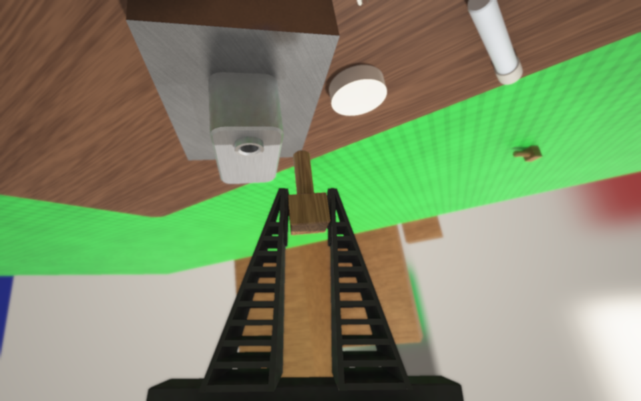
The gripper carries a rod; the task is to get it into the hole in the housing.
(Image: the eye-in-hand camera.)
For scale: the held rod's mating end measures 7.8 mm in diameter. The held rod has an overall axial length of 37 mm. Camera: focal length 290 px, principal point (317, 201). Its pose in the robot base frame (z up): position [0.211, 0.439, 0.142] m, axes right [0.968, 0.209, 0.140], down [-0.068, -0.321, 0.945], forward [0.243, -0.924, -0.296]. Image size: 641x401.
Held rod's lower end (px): (301, 153)
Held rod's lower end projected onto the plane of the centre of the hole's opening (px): (300, 148)
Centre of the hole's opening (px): (249, 150)
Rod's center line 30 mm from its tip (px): (307, 214)
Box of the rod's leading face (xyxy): [295, 149, 306, 156]
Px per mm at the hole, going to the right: 2.3
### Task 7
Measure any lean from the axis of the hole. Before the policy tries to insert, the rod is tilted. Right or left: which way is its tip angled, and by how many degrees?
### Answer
Right, 2 degrees
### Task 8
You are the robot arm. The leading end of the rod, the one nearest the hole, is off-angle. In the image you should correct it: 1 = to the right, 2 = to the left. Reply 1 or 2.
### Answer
2
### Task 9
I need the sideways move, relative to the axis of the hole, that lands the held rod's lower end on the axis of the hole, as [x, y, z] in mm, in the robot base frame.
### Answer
[-23.1, -0.3, 0.0]
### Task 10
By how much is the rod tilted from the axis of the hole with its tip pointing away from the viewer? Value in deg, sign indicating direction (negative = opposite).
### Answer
4
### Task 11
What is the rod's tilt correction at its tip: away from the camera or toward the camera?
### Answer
The tip needs 4° toward the camera.
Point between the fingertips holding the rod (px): (308, 191)
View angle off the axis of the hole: 62°
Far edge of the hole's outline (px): (250, 154)
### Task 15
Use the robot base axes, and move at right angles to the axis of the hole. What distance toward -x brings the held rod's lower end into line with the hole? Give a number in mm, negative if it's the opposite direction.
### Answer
23.1
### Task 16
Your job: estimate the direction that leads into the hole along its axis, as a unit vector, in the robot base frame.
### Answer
[0.00, 0.00, -1.00]
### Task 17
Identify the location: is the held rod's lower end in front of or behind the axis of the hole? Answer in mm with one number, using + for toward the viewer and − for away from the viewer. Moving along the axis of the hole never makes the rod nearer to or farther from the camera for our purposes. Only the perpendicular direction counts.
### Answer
-2.7
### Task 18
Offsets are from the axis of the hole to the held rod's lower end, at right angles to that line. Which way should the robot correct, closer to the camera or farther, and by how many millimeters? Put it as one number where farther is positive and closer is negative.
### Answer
-2.7 mm
